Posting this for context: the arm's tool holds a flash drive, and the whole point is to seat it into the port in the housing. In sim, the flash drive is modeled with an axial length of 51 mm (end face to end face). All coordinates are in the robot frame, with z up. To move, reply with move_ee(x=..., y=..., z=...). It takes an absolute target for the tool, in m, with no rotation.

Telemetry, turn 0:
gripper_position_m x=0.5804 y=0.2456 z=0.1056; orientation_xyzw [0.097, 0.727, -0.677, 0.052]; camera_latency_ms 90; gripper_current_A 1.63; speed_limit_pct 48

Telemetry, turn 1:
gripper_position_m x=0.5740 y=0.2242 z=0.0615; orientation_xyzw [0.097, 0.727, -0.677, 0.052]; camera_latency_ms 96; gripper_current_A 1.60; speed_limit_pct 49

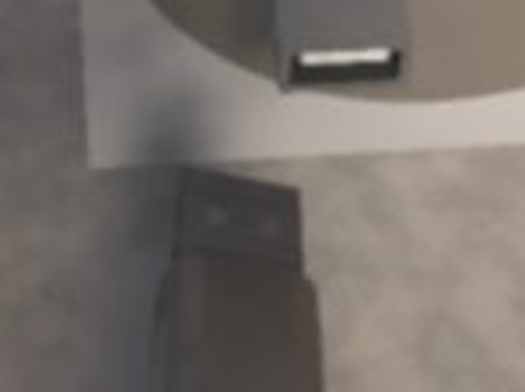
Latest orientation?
[0.097, 0.727, -0.677, 0.052]

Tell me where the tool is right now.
x=0.5740 y=0.2242 z=0.0615

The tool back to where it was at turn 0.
move_ee(x=0.5804, y=0.2456, z=0.1056)

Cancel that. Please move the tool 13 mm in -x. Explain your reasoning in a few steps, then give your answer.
Now at x=0.5740 y=0.2242 z=0.0615
Move by x=-0.0130 y=0.0000 z=0.0000
x: 0.5740 - 0.0130 = 0.5610
y: 0.2242 + 0.0000 = 0.2242
z: 0.0615 + 0.0000 = 0.0615
=> move_ee(x=0.5610, y=0.2242, z=0.0615)
